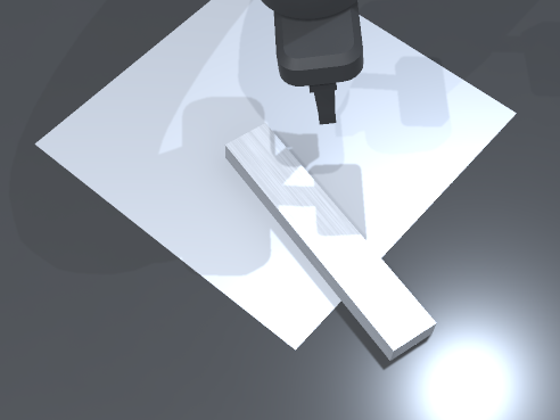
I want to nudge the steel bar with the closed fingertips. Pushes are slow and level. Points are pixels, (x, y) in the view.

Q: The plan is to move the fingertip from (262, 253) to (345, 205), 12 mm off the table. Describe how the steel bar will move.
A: It slides, and turns clockwise by about 30° (seen from above).
